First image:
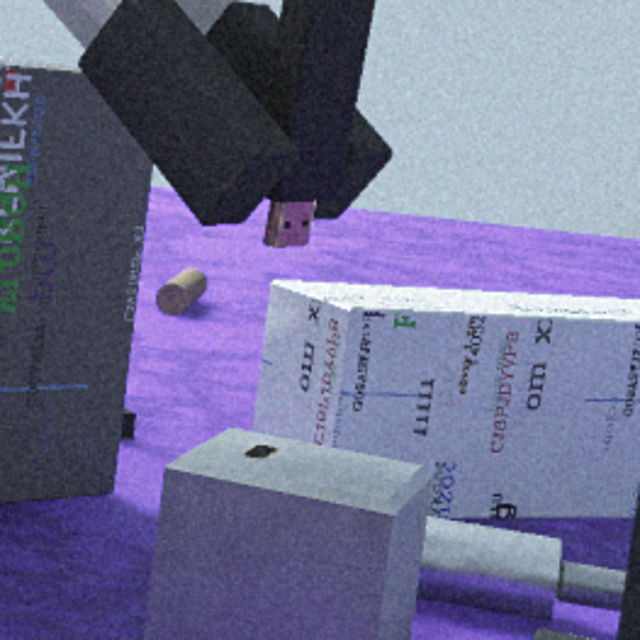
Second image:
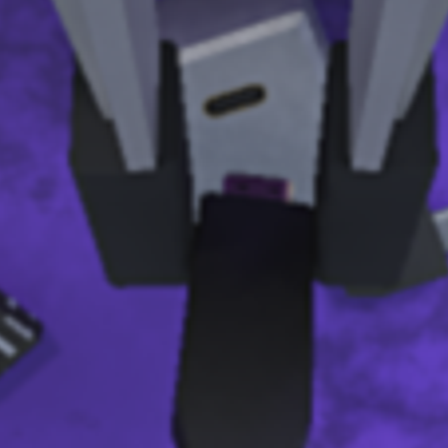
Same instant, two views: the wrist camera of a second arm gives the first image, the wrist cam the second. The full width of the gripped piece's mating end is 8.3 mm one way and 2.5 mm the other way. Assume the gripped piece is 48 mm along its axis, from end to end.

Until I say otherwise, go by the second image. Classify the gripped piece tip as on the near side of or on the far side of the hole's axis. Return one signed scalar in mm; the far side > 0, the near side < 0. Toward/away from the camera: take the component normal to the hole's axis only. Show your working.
The second image: leading end at (257,182), hole at (234,100)
The first image: leading end at (285,245), hole at (260,451)
Let g be the gap along the axis, d the offset away from the second image's camera, and s the offset to the right in the second image
s ≈ 2.5 mm
In the second image it looks 10.0 mm out along the axis: 0.41 g + 0.91 d - 0.02 s = 10.0
In the first image it looks 28.7 mm out along the axis: 0.98 g - 0.12 d + 0.18 s = 28.7
Solving: g = 28.6 mm, d = -1.8 mm
=> -1.8
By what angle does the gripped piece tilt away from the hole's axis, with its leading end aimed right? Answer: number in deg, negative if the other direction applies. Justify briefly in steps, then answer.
Leading end at (257,182)
30 mm back along its center line: (246,343)
If it were straight, that would be at (265,319)
The difference has a component of 19.8 px left
At about 9.96 px/mm, that's 19.8 / 9.96 = 2.0 mm
Its tail end leans asin(2.0 / 30) = 4° that way, so its leading end points right
=> +4
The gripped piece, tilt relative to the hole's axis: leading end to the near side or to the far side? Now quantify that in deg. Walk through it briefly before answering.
If it were straight, the gripped piece would be seen about 28° from end-on
It's seen about 34° from end-on
Its tail end leans 34 - 28 = 6° to the far side, so its leading end points to the near side
=> near side, 6°
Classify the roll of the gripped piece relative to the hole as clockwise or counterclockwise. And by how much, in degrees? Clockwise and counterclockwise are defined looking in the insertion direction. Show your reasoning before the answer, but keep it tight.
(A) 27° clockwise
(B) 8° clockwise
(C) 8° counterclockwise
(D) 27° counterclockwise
Across its leading end, its midline runs from (223,178) to (292,186)
Matched to the hole, that would run from (225,190) to (290,173)
So it's rolled about 27° clockwise
=> A
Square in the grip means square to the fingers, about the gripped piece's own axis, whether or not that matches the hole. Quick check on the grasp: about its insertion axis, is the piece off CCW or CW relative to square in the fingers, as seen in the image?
CW
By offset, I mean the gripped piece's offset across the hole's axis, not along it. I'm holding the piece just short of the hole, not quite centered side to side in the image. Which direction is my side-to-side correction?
Leftward.
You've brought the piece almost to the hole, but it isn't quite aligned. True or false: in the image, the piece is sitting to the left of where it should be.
False
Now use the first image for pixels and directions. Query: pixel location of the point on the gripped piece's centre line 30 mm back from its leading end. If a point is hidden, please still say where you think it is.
(323,32)
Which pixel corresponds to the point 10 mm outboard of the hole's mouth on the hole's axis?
(269,381)
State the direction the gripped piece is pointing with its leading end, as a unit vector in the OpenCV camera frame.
[-0.15, 0.97, 0.21]
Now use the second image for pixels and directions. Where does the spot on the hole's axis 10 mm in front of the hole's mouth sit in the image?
(235,130)
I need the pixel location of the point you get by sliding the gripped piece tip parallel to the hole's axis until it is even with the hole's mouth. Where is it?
(252,88)
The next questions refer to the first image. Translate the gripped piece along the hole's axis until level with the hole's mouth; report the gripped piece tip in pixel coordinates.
(259,446)
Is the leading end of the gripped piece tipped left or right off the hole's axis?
left
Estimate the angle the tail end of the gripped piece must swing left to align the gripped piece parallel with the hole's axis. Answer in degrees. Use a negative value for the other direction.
+3
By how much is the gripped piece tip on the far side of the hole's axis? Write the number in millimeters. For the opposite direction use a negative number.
+3.1
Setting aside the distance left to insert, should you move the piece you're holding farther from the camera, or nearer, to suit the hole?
Nearer
